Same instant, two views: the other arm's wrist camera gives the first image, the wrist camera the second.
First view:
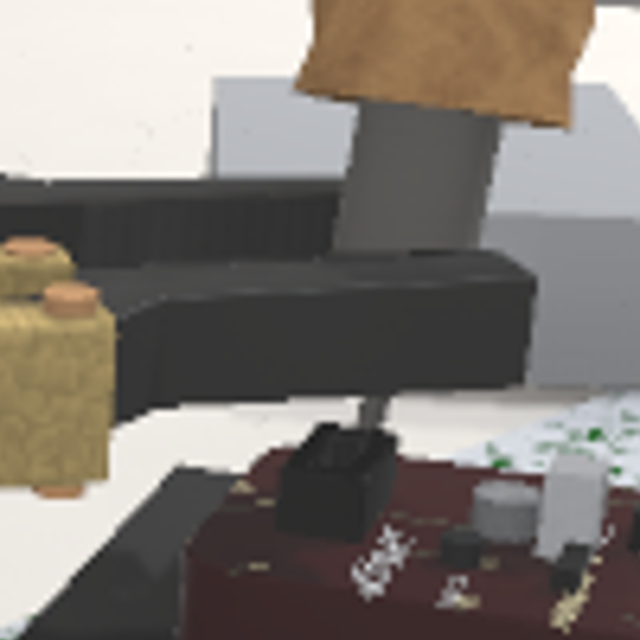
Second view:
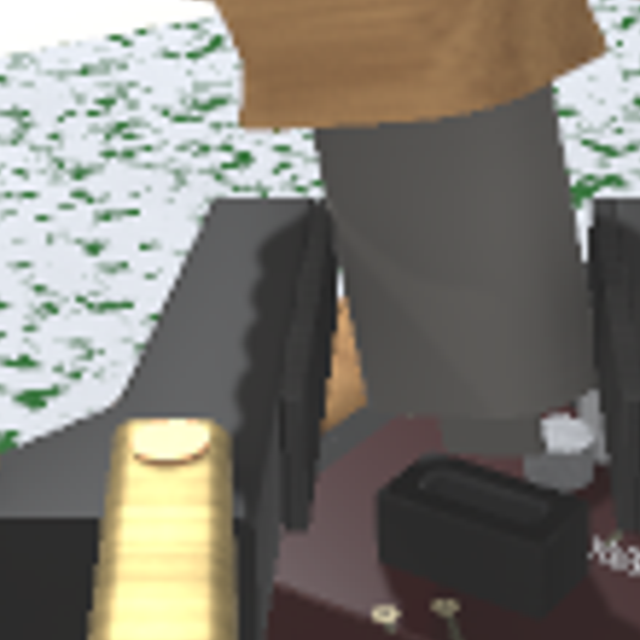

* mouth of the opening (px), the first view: [341, 449]
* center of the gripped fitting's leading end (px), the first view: [370, 426]
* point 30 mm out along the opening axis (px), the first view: [371, 147]
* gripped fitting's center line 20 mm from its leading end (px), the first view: [410, 222]
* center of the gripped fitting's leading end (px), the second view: [495, 452]
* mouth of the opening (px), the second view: [483, 494]
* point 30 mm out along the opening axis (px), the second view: [484, 148]
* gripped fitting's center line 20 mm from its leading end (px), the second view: [451, 216]
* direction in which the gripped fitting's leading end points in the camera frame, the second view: [0.18, 0.96, 0.20]
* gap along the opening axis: 0.003 m
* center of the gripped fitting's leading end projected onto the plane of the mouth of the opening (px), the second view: [495, 479]
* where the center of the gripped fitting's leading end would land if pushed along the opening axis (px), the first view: [367, 451]
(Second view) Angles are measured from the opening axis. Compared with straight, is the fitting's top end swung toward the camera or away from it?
The top end is swung away from the camera.
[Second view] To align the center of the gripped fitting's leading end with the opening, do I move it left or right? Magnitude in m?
0.001 m left
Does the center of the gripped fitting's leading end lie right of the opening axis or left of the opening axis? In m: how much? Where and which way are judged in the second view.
0.001 m right
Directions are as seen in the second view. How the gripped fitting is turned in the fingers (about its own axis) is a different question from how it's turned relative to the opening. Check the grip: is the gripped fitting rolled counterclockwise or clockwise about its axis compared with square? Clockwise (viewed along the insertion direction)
clockwise
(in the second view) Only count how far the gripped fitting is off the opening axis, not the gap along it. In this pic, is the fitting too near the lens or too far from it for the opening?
Too far
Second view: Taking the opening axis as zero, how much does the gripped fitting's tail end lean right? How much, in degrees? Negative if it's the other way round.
-11
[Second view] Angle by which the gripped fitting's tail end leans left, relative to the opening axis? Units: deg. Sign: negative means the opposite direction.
11
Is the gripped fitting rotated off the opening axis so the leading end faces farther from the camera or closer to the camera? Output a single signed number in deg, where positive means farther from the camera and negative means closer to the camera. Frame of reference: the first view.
-13
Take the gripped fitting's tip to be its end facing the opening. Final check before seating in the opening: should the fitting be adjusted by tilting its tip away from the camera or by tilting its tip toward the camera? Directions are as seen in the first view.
It should be adjusted by tilting its tip 13° away from the camera.
